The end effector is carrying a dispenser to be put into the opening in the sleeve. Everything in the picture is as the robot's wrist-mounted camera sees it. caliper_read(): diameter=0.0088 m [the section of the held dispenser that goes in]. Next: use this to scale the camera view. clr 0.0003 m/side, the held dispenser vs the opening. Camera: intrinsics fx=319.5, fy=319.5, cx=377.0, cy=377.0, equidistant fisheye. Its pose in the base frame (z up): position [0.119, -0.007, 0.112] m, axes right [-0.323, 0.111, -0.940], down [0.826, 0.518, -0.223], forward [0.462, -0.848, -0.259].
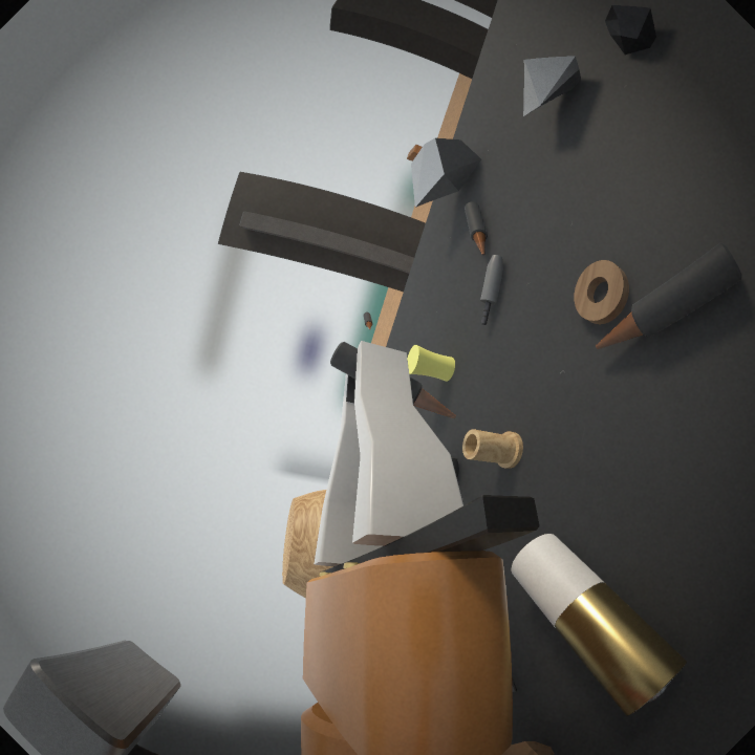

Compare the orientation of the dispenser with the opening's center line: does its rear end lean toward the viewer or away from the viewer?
Away
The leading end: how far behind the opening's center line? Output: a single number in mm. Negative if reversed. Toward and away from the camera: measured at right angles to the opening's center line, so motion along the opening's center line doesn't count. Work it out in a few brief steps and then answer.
Leading end at (455, 417), opening at (470, 444)
Gap along the axis ≈ 6.9 mm
Pushed straight in, it lands at (467, 419)
Its miss has a component of 7.9 px away from the viewer
Scale that way ≈ 1.2 px/mm
Offset = 7.9 / 1.2 = 6.6 mm
So: 6.6
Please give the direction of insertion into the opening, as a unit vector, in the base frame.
[0.00, 0.00, -1.00]
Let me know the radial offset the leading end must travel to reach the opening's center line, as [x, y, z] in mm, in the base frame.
[4.9, 11.5, 0.0]
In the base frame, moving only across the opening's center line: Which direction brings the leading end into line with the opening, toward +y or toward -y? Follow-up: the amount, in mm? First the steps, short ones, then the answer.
Move toward the bottom of the picture ≈ 10.6 mm, along [0.82, 0.58, 0.00]
Move away from the viewer ≈ -6.6 mm, along [0.58, -0.82, 0.00]
y: 10.6 × 0.58 + -6.6 × -0.82 = 11.6 mm
So: +y, 11.6 mm
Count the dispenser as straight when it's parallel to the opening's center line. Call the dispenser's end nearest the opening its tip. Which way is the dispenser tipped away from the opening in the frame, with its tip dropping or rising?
dropping
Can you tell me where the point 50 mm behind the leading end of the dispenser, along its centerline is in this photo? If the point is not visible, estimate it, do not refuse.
(356, 363)
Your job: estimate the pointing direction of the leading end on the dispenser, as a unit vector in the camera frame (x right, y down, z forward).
[0.88, 0.48, 0.00]
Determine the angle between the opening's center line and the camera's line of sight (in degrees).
56 deg
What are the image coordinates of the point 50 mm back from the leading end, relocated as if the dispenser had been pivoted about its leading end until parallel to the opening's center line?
(347, 394)
